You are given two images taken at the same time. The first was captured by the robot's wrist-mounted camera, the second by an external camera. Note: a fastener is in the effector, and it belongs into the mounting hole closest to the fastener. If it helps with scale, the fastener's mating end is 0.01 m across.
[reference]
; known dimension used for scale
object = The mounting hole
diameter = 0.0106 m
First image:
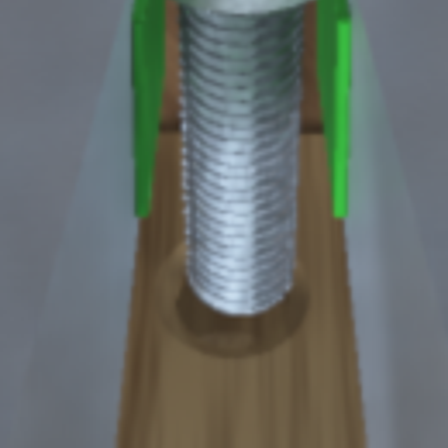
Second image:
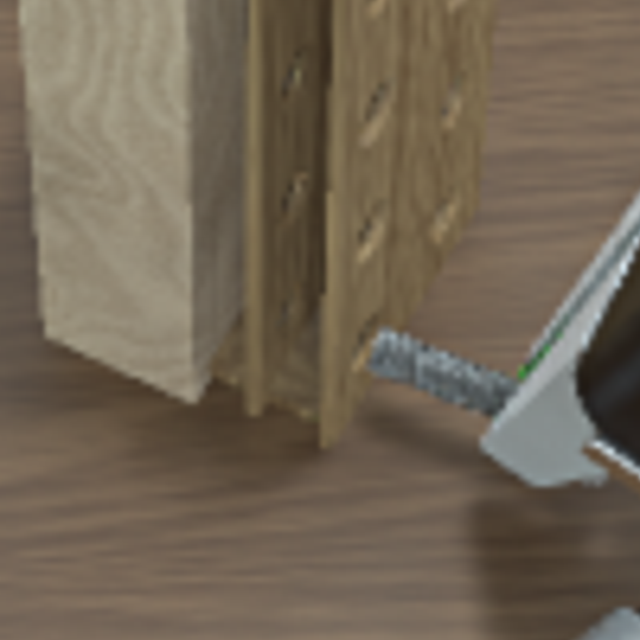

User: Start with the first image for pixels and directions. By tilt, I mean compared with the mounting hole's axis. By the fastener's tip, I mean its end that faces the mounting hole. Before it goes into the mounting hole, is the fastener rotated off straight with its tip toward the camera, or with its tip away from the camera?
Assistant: It's rotated with its tip away from the camera.
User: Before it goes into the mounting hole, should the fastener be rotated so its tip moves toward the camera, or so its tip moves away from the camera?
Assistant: It should be rotated so its tip moves toward the camera.
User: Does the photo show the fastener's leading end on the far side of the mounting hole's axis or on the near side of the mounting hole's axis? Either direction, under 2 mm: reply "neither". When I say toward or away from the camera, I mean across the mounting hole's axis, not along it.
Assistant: neither
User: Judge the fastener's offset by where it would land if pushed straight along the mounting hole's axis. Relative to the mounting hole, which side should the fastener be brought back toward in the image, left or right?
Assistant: Left
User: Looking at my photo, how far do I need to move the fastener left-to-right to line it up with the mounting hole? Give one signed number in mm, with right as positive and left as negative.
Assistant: -1 mm
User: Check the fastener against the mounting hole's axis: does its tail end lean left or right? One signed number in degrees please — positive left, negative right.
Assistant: 1.3
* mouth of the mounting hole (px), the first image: (231,291)
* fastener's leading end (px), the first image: (241,270)
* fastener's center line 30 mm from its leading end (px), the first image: (241,51)
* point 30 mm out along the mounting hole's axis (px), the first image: (239,67)
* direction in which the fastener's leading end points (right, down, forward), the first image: [0.00, 0.73, 0.69]
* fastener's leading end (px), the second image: (378,349)
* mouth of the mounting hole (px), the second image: (367,340)
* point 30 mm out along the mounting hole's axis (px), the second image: (500,399)
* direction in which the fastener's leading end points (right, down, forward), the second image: [-0.87, -0.30, 0.38]
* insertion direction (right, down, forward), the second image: [-0.86, -0.34, 0.37]
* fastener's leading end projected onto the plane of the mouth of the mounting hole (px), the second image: (365,344)
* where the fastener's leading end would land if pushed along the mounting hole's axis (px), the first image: (240,289)
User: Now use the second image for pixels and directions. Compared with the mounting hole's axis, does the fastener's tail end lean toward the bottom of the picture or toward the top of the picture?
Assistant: up
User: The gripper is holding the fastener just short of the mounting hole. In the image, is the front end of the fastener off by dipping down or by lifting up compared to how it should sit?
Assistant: down
